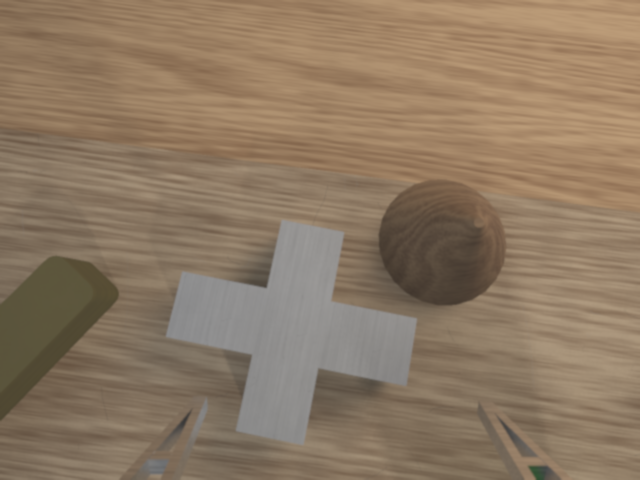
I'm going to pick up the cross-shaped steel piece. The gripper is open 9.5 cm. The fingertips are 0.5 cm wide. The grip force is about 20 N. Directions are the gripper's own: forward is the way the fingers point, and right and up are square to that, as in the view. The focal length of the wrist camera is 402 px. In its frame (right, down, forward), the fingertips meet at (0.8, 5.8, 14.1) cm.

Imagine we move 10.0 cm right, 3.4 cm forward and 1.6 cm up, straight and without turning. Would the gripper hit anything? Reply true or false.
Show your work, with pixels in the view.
Path of the gripper's tip: (342, 405) to (576, 322)
Height above the table: 5.8 cm to 3.4 cm
Nothing is in the way.
Answer: false
